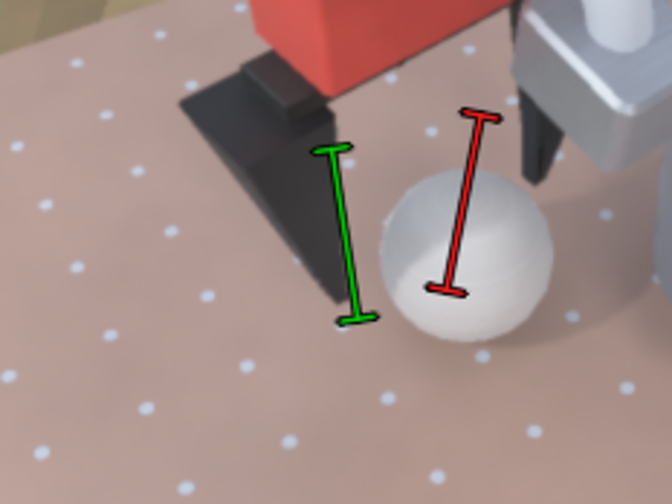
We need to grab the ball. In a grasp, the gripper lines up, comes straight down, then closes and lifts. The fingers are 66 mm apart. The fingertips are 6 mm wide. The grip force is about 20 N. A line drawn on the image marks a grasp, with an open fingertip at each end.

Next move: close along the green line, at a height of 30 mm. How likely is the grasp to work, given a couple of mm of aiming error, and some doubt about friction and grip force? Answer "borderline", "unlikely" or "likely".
unlikely
